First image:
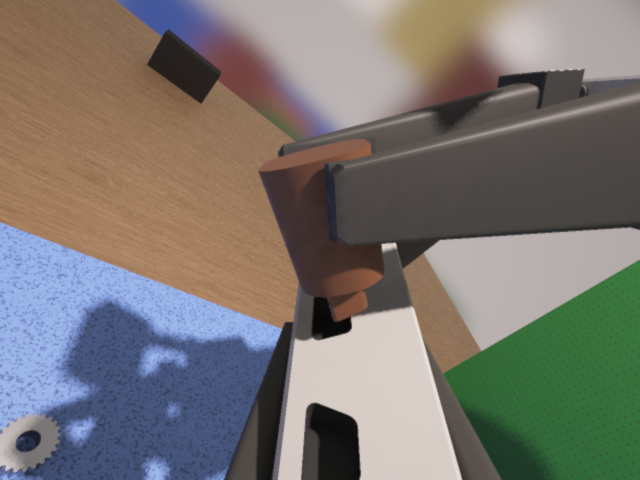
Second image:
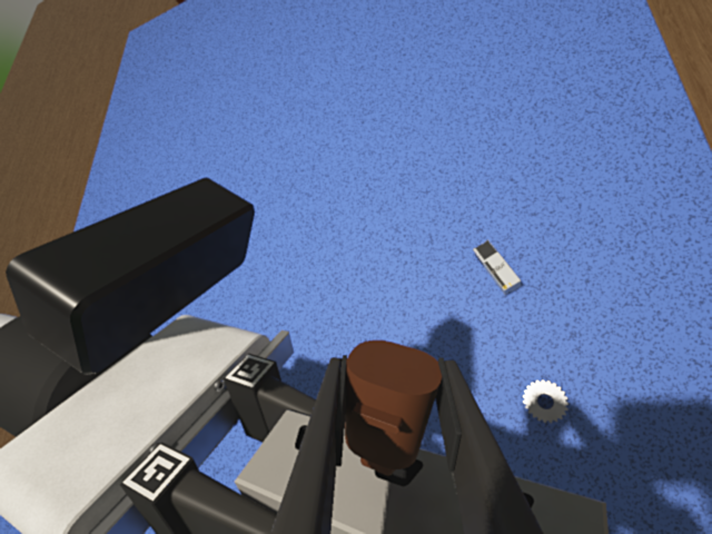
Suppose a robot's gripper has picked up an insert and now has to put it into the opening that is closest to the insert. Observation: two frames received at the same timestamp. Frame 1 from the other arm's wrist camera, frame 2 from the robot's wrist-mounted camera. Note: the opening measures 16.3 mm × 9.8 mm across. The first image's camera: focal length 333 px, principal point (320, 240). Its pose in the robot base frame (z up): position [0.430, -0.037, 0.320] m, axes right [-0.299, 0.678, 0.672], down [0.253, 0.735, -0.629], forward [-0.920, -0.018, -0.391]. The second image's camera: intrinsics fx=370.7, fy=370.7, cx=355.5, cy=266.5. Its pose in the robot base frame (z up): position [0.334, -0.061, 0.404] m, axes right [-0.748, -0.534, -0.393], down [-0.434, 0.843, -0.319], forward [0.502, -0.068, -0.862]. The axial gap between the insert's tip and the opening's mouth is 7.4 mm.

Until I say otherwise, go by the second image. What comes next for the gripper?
Swing the insert's rear end 18 degrees left and 5 degrees closer to the camera, pivoting on its tip. Twist it 5 degrees clockwise, as seen from its rear end. Move the insert 4.4 mm right and 1.5 mm farther from the camera. Then push it straight in.
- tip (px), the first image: (348, 301)
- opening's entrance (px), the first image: (331, 315)
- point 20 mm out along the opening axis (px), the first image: (334, 250)
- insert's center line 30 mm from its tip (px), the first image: (318, 176)
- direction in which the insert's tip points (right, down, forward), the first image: [0.23, 0.91, 0.35]
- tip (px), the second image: (379, 460)
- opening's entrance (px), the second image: (395, 467)
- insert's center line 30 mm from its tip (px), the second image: (392, 378)
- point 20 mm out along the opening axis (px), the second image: (385, 425)
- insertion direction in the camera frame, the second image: [0.19, 0.87, 0.45]
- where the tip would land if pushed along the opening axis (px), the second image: (382, 475)
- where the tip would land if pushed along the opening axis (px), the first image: (347, 323)
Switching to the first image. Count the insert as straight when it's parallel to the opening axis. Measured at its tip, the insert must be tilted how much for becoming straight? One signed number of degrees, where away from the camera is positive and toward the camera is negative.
+11°
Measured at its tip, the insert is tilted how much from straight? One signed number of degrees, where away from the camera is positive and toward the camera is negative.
-11°
